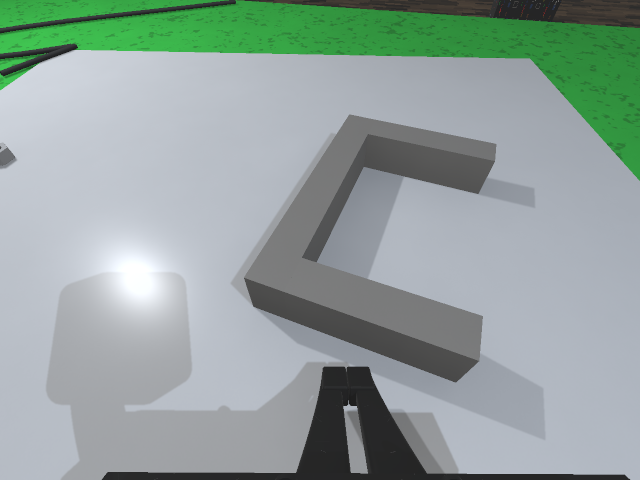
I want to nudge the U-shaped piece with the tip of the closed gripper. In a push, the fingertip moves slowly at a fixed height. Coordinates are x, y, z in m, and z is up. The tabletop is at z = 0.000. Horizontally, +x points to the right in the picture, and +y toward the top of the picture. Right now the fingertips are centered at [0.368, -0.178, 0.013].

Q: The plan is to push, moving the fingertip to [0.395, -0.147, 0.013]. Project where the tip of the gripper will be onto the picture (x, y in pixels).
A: [402, 305]

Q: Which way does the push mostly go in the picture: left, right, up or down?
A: up

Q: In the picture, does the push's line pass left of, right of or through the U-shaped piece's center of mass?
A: Right of it

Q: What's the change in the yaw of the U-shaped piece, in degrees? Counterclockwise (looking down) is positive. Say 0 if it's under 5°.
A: 10

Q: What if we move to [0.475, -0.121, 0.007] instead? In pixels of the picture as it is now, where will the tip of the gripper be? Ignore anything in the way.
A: [547, 265]

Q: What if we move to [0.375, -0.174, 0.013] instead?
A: [364, 366]
